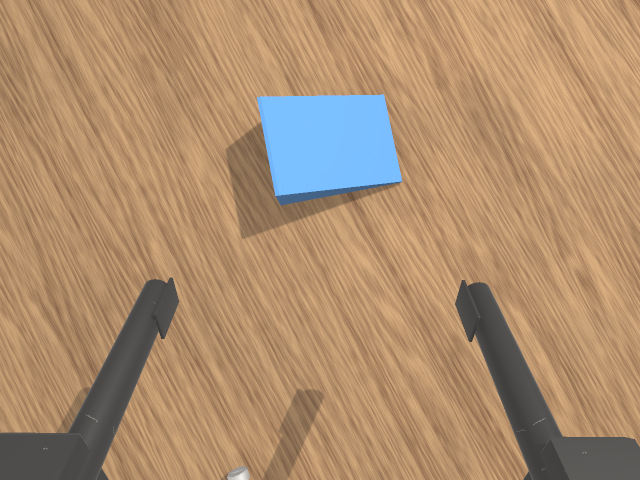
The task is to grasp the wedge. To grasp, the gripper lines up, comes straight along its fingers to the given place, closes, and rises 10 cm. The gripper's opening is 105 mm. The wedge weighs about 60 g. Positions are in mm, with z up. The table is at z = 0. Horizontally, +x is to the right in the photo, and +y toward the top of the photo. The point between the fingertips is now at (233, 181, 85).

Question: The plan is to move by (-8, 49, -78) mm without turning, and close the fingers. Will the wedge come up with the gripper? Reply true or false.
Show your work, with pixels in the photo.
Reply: Open fingertips: (211, 196) and (395, 198)
Their height above the table: 7 mm
Way in: clear.
The fingers overlap it by 13 mm from their tips.
They meet a corner or a slope.
That's too steep for friction to hold.
Answer: false

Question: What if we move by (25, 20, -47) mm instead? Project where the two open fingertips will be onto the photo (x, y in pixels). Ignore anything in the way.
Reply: (262, 243) and (475, 245)

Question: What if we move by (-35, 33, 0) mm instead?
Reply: (84, 202) and (362, 205)

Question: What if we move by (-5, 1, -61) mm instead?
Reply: (206, 281) and (407, 283)

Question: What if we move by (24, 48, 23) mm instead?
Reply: (230, 143) and (554, 147)

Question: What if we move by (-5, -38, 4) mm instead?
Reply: (155, 398) and (450, 400)

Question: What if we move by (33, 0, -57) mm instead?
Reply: (278, 283) and (483, 285)

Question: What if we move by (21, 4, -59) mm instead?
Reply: (257, 275) and (460, 277)
